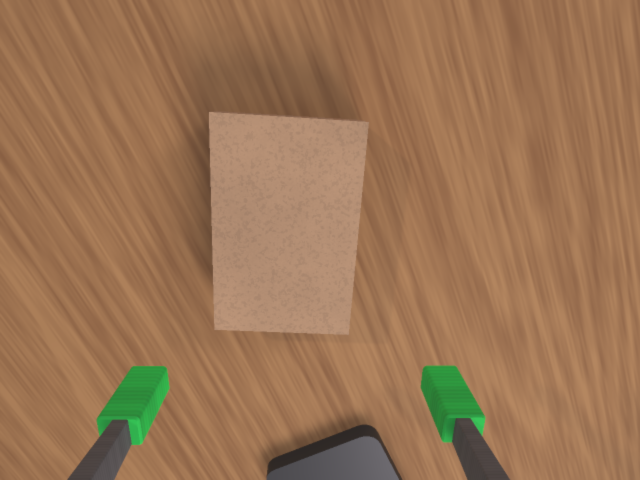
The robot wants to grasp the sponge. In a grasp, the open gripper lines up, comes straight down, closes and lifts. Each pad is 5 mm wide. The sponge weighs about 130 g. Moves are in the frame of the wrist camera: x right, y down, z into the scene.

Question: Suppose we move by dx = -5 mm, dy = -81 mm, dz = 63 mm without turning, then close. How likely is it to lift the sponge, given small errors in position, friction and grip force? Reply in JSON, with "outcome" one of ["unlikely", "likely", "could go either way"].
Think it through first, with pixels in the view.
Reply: Open fingertips: (211, 138) and (372, 141)
Their height above the table: 12 mm
Way in: clear.
The fingers overlap it by 15 mm from their tips.
Width at the pads: 61 mm
Once gripped, the pads press on it head-on.
Weight: about 130 g
Center of mass: (287, 225), 38 mm horizontally from the middle of where it's gripped
The pads can hold that.
Answer: {"outcome": "likely"}
